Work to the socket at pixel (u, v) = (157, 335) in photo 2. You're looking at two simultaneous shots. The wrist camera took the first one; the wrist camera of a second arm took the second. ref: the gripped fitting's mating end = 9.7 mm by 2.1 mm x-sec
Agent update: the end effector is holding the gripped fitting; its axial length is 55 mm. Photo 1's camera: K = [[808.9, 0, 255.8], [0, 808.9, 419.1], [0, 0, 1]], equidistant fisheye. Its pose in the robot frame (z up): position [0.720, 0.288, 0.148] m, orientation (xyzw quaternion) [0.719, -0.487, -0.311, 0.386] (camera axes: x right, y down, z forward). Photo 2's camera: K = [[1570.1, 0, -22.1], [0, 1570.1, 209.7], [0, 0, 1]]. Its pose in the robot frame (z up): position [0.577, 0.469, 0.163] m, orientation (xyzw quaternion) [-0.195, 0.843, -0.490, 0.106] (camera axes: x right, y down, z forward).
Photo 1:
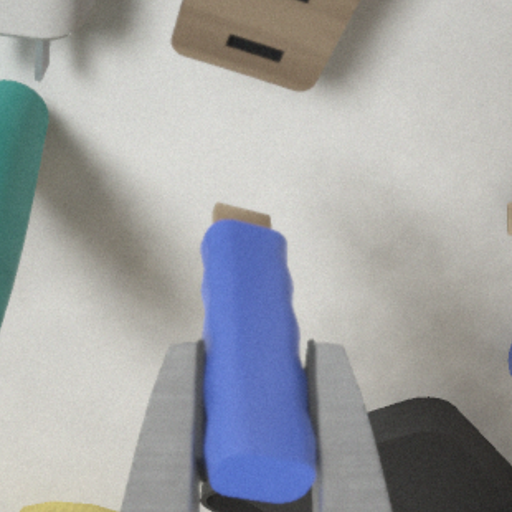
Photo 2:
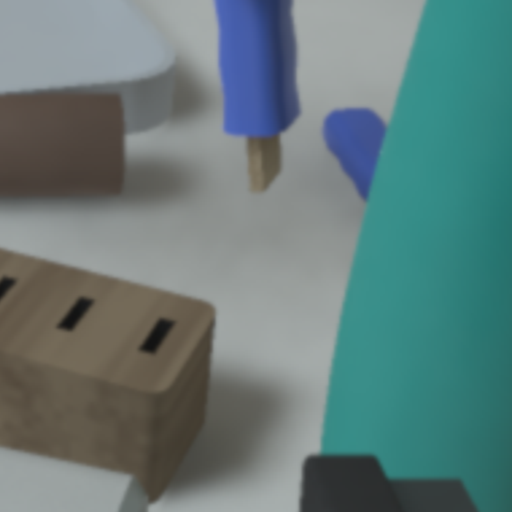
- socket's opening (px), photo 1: (254, 48)
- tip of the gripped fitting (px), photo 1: (241, 212)
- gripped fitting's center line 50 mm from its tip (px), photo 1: (260, 449)
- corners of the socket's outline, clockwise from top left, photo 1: (229, 33), (284, 51), (279, 63), (224, 45)
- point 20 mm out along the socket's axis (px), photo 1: (245, 113)
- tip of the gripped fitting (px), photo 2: (266, 181)
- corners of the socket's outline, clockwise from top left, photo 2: (159, 317), (176, 321), (154, 355), (137, 350)
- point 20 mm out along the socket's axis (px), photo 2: (166, 227)
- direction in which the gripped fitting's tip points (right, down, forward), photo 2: [0.13, 0.92, 0.36]
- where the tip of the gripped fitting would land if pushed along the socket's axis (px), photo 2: (247, 342)
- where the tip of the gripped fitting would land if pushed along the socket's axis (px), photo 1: (253, 108)

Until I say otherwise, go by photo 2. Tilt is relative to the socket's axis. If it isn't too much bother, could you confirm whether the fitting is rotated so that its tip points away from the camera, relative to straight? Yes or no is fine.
No

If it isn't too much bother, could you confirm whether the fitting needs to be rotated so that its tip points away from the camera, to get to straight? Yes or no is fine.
Yes

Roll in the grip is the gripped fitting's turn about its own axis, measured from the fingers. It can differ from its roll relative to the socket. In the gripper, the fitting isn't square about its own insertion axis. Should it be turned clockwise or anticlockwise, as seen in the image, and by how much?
anticlockwise, 20°

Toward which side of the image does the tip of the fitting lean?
Right

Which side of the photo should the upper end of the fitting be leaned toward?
The right.
